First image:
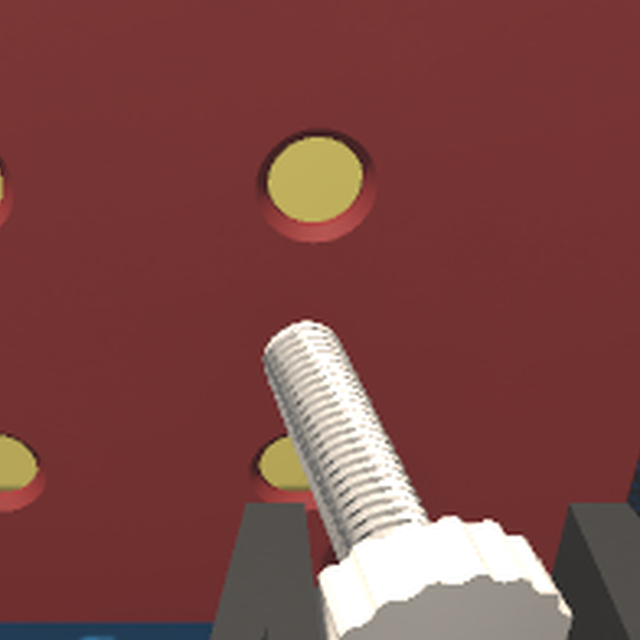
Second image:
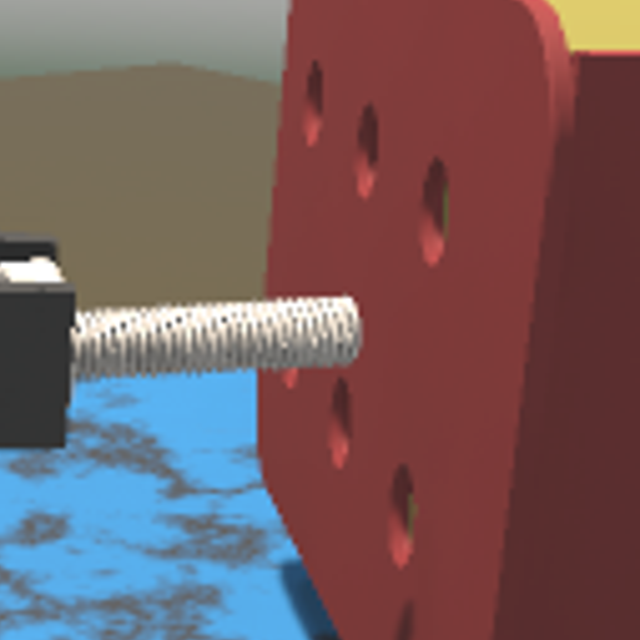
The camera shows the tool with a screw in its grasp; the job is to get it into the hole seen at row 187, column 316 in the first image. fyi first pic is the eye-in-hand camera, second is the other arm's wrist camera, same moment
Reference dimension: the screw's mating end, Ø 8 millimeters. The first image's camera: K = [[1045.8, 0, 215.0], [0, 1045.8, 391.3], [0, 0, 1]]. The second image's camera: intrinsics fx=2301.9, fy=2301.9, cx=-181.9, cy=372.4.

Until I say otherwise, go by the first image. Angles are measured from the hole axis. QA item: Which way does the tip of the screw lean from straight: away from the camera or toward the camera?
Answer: The tip leans 4° toward the camera.

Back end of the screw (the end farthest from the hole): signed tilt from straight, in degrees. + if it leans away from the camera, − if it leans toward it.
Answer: 4°

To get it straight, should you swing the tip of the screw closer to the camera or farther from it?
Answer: farther

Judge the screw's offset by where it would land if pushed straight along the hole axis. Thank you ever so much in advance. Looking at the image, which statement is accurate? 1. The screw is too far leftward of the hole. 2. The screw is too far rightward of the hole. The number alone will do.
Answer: 1

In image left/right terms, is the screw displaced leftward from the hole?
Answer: Yes

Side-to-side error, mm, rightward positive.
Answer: -4.1 mm

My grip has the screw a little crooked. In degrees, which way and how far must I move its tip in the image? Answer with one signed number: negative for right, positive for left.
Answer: -10°

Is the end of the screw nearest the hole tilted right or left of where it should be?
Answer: left

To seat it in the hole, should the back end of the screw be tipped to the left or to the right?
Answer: left

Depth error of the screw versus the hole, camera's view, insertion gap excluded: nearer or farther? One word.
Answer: farther

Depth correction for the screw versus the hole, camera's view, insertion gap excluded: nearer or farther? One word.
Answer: nearer

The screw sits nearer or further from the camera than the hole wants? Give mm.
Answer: Further, 13.8 mm.
